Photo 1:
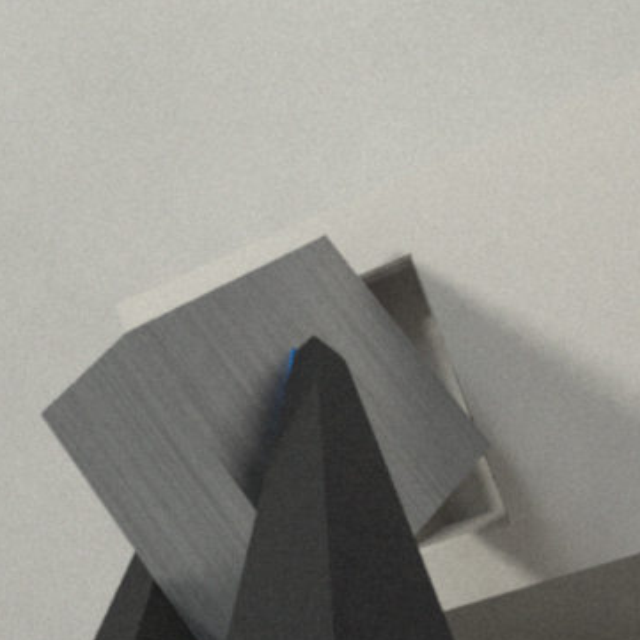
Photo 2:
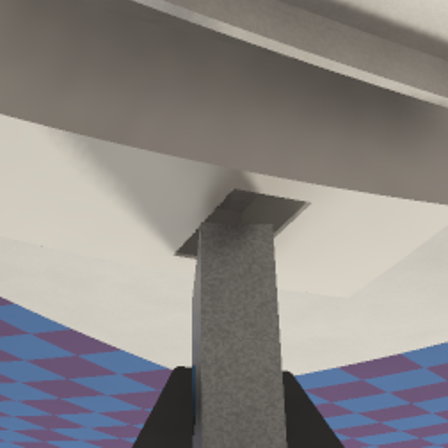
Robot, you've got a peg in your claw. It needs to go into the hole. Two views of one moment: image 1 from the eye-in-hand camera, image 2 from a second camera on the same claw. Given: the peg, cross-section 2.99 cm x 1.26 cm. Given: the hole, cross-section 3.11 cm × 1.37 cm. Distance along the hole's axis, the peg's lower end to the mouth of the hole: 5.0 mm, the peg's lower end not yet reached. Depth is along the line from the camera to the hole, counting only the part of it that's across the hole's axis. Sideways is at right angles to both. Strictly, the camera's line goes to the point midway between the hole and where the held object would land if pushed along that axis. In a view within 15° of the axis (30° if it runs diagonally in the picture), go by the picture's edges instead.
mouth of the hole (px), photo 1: [407, 404]
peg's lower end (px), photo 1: [369, 369]
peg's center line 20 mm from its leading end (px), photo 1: [294, 427]
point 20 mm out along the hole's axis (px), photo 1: [327, 440]
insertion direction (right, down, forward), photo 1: [0.45, 0.09, 0.89]
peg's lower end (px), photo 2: [229, 265]
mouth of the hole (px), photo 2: [238, 231]
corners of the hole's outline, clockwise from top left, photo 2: [235, 190], [308, 203], [241, 265], [175, 254]
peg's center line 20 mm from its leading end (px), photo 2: [232, 359]
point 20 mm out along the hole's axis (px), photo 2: [236, 331]
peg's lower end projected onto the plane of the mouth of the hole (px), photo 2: [230, 242]
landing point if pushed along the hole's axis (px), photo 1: [388, 362]

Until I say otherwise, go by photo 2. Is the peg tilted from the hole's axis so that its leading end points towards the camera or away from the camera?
away

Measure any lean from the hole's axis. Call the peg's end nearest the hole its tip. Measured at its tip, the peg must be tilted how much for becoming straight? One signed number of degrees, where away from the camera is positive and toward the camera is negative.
-8°

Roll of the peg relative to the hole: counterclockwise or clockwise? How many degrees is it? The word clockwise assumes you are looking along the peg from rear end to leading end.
17° counterclockwise

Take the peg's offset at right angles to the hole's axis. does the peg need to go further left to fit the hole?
no

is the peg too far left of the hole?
yes

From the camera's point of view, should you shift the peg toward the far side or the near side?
The near side

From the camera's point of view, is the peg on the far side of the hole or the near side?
The far side

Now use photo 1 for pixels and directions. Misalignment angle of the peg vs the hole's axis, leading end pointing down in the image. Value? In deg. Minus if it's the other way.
-8

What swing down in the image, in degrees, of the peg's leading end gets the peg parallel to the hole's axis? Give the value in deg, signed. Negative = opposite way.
8
